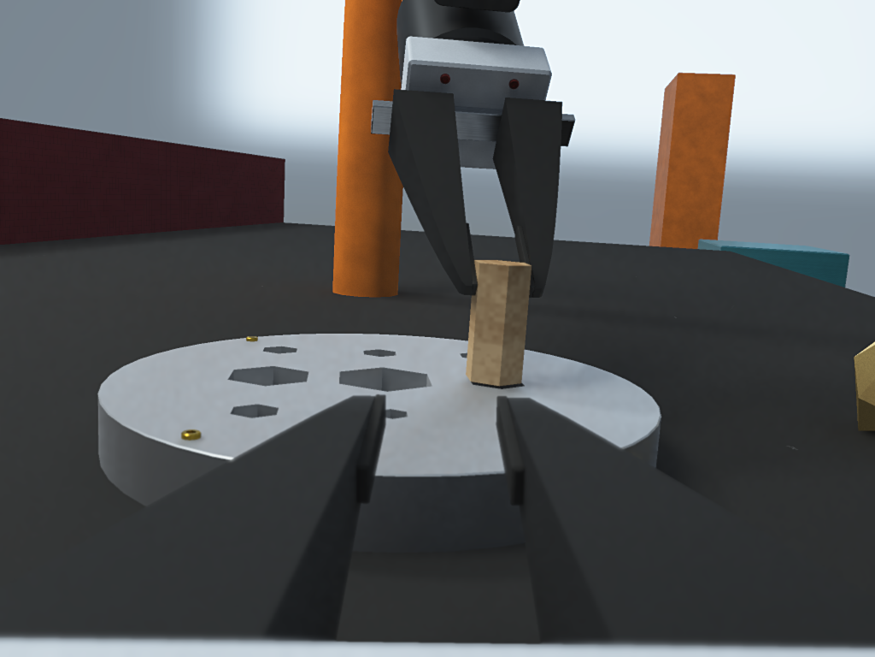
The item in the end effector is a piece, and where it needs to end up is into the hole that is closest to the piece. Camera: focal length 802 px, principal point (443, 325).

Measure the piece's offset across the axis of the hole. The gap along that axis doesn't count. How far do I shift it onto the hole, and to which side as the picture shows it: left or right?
1.3 mm to the right
